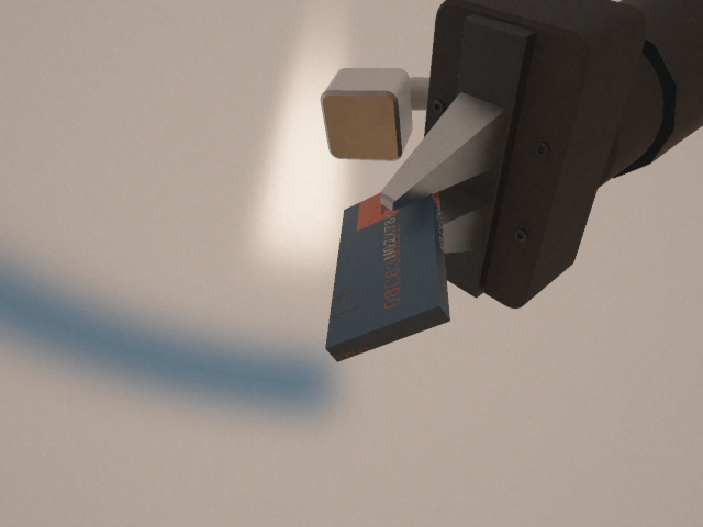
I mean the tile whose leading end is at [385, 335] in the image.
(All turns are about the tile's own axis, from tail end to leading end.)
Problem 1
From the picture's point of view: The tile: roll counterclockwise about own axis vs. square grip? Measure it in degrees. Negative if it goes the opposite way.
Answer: 32

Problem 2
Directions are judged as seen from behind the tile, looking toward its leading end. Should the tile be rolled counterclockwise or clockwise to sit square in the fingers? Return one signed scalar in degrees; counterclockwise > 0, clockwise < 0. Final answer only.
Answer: 32
